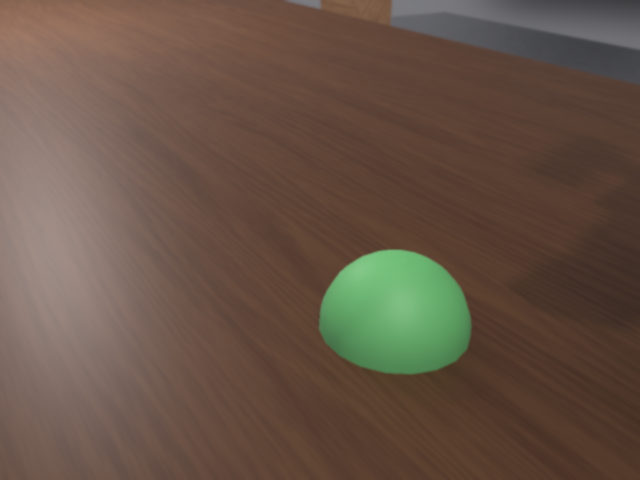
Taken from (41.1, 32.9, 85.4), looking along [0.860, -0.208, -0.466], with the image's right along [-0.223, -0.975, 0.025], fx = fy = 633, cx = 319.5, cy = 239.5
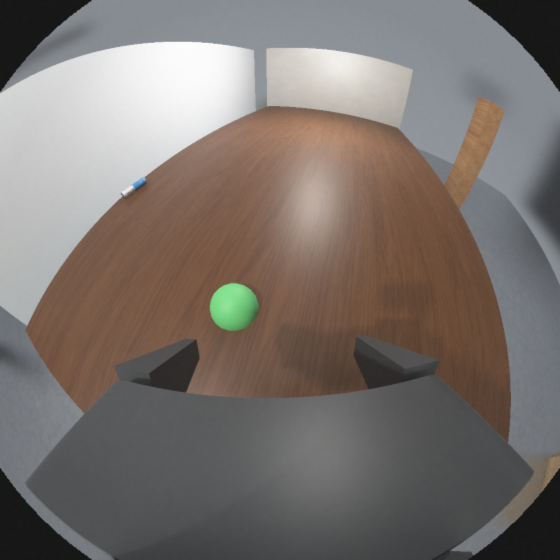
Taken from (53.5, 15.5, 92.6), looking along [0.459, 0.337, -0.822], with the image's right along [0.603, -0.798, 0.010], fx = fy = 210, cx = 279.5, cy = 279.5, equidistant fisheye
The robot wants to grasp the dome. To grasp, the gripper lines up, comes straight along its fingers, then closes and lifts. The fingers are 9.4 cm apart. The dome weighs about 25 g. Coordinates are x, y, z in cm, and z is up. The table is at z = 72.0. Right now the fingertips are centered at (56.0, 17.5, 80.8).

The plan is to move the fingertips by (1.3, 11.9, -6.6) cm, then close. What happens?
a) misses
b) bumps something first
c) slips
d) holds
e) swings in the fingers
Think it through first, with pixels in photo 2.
Open fingertips: (161, 288) and (239, 288)
Their height above the table: 2.2 cm
Way in: a finger hits the dome at (237, 297).
Answer: b

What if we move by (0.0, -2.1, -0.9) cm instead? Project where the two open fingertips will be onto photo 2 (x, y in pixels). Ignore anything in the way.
(226, 374) and (375, 366)

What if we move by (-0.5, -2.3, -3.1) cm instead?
(231, 385) and (363, 379)
